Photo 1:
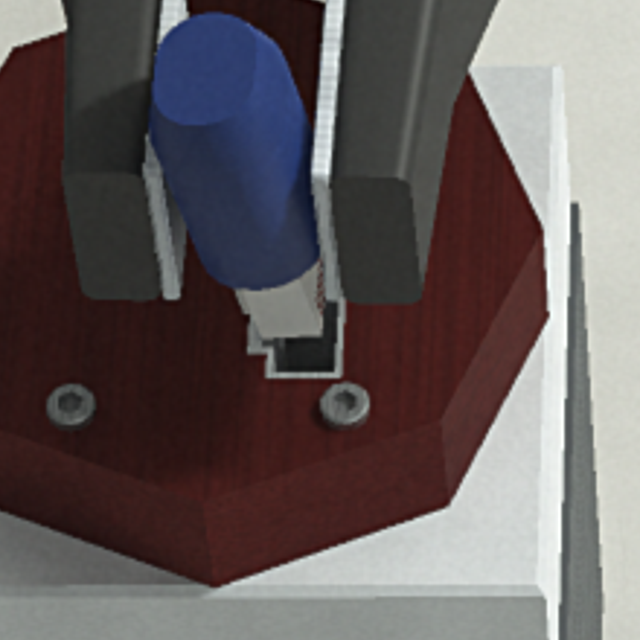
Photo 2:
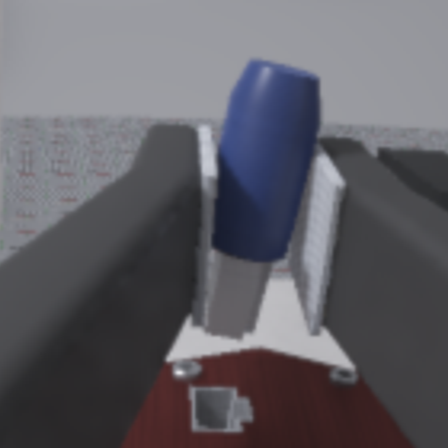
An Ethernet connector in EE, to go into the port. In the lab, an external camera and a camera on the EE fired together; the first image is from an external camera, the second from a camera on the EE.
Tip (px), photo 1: (295, 292)
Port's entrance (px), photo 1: (306, 328)
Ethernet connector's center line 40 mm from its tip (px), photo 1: (214, 91)
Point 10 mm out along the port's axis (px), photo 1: (300, 276)
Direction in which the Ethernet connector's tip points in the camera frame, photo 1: [0.15, 0.58, 0.80]
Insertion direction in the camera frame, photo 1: [0.02, 0.63, 0.78]
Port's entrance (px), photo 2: (215, 408)
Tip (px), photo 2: (221, 322)
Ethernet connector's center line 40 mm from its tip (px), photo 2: (278, 94)
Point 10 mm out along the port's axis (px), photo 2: (221, 360)
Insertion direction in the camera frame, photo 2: [-0.05, 0.91, 0.40]
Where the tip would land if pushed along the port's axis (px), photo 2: (213, 392)
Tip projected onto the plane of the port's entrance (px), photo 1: (305, 366)

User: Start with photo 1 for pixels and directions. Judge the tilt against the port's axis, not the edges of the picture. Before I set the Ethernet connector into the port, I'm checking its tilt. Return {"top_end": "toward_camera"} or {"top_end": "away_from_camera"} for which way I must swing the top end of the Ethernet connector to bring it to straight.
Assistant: {"top_end": "away_from_camera"}

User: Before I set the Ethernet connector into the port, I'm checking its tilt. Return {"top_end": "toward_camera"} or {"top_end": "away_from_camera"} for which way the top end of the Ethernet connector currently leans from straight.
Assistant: {"top_end": "toward_camera"}

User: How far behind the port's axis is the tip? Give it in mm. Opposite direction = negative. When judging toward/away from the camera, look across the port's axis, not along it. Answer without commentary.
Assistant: -5

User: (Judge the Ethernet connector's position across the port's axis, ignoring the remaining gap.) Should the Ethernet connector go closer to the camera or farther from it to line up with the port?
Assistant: Farther

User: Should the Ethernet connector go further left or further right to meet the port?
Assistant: right

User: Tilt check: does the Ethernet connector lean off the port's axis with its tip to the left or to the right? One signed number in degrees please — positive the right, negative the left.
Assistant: 8

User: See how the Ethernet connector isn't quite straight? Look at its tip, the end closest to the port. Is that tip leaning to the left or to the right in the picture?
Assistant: Right

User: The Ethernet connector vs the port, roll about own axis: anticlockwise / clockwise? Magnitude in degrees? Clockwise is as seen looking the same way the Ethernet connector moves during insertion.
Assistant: Clockwise, 1°
